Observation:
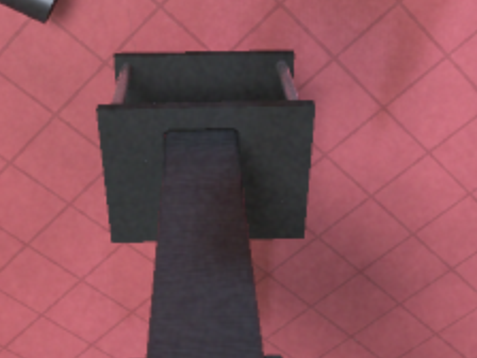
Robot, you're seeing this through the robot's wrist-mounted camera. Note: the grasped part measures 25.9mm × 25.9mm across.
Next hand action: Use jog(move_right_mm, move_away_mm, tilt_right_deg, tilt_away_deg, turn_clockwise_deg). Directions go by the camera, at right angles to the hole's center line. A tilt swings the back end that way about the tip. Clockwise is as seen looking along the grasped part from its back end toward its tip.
jog(0.0, 0.0, 0, 0, 0)
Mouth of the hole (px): [201, 161]
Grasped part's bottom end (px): [201, 161]
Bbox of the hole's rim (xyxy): [165, 130, 237, 190]
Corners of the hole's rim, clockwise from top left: [165, 131], [237, 130], [236, 189], [168, 190]
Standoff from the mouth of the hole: 0.2 mm
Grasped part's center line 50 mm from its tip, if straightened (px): [203, 252]
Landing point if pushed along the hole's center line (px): [201, 161]
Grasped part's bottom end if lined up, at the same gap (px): [201, 161]
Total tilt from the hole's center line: 0 degrees
